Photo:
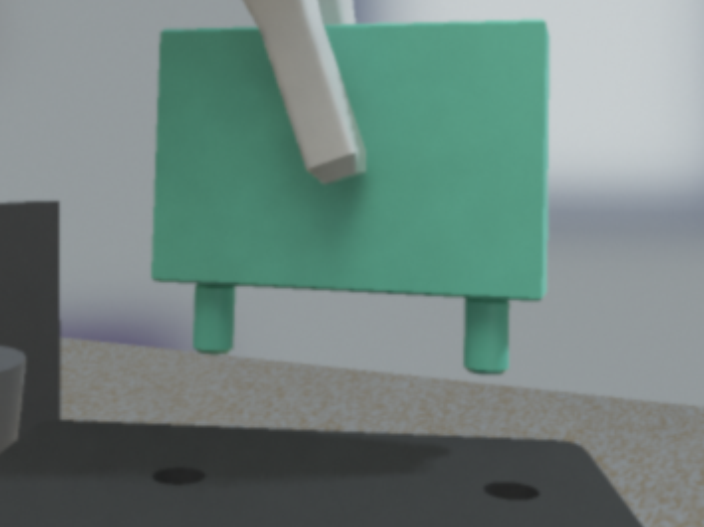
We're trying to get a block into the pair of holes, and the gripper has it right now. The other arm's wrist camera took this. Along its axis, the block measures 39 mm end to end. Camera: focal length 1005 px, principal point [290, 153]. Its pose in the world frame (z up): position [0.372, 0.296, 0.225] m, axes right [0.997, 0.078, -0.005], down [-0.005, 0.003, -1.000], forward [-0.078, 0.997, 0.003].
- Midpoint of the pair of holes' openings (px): [342, 483]
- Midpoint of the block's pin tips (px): [343, 361]
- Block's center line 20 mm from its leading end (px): [348, 192]
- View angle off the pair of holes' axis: 72°
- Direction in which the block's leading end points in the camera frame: [-0.03, 1.00, -0.06]
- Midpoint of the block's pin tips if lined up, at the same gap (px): [344, 399]
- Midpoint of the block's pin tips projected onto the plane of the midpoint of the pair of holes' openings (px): [342, 432]

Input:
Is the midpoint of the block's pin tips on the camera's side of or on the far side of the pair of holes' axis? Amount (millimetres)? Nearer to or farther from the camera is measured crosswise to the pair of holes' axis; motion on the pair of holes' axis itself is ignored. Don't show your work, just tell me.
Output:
18.4 mm to the far side

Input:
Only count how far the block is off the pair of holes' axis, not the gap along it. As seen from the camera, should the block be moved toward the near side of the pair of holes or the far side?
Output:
near

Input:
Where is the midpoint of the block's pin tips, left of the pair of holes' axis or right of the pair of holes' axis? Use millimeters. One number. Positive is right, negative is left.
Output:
-0.2

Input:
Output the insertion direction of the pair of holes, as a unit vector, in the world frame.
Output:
[-0.02, 0.00, -1.00]

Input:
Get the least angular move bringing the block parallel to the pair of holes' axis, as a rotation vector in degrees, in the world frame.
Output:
[3, 0, 0]

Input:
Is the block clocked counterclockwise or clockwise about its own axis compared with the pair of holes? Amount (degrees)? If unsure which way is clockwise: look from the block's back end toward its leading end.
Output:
13° clockwise

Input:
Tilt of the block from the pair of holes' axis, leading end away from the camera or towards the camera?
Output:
Towards

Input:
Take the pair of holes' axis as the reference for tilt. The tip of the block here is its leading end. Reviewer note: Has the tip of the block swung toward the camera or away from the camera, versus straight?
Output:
The tip has swung 3° toward the camera.

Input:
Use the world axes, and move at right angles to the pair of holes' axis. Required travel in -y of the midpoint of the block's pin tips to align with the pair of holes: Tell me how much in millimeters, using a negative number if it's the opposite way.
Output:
18.4

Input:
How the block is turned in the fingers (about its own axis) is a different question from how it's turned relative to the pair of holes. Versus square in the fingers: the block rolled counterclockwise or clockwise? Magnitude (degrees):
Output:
0°
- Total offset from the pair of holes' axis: 18.5 mm
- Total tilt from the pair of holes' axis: 3°
